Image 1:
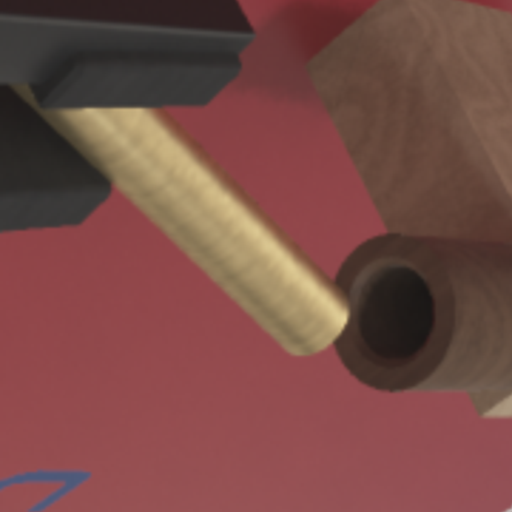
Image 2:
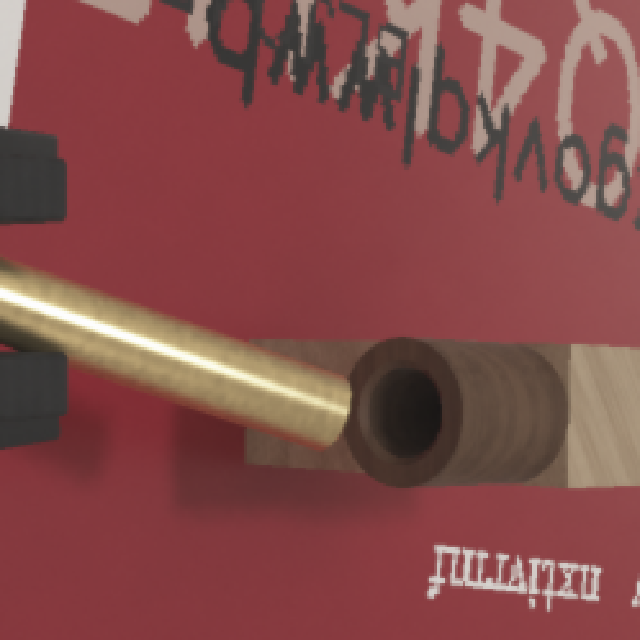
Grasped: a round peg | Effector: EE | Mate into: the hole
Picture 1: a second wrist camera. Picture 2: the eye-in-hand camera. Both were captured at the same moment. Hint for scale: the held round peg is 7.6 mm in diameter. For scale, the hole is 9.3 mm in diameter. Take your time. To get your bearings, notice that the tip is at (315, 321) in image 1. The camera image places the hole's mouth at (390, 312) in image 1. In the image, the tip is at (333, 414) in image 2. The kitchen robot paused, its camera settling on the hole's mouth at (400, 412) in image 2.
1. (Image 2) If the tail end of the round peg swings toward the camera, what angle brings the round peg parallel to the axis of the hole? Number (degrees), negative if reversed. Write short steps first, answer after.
If it were straight, the round peg would be seen about 39° from end-on
It's seen about 65° from end-on
Its tail end leans 65 - 39 = 26° away from the camera, so its tip points toward the camera
Answer: 26

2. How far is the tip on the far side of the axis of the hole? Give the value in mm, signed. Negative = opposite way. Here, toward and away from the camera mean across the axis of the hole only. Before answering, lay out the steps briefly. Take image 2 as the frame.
Image 2: tip at (333, 414), hole at (400, 412)
Image 1: tip at (315, 321), hole at (390, 312)
Let g be the gap along the axis, d the offset away from image 2's camera, and s the offset downward in image 2
s ≈ 0.2 mm
In image 2 it looks 6.4 mm out along the axis: 0.6 g + 0.8 d = 6.4
In image 1 it looks 1.1 mm across the axis (down is positive): -0.82 d + 0.57 s = 1.1
Solving: g = 12.3 mm, d = -1.2 mm
Answer: -1.2

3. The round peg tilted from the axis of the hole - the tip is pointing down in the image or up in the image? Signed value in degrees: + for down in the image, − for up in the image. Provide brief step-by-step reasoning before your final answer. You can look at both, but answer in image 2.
Tip at (333, 414)
30 mm back along its center line: (48, 316)
If it were straight, that would be at (108, 412)
The difference has a component of 98.5 px up in the image
At about 11.42 px/mm, that's 98.5 / 11.42 = 8.6 mm
Its tail end leans asin(8.6 / 30) = 17° that way, so its tip points down in the image
Answer: 17
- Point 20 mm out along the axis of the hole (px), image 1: (258, 307)
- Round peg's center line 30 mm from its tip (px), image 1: (128, 136)
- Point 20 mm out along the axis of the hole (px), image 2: (271, 411)
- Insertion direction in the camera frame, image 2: [0.69, 0.06, 0.72]
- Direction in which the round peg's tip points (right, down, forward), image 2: [0.89, 0.32, 0.33]
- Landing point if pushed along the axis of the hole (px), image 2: (410, 414)
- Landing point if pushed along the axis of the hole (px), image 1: (394, 324)
